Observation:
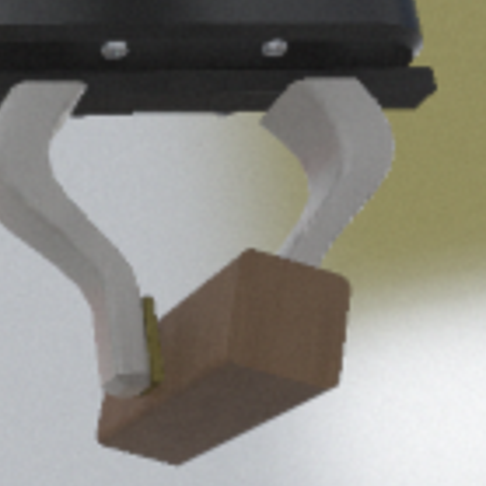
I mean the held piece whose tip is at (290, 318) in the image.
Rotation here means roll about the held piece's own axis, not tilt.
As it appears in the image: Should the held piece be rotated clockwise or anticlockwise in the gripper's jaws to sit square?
Anticlockwise
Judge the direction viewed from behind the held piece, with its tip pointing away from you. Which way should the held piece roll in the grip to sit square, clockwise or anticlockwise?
Clockwise
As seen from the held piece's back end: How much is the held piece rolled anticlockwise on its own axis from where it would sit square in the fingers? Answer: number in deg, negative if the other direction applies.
18
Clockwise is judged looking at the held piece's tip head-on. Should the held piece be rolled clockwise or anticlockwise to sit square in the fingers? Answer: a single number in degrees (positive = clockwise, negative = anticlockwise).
-18
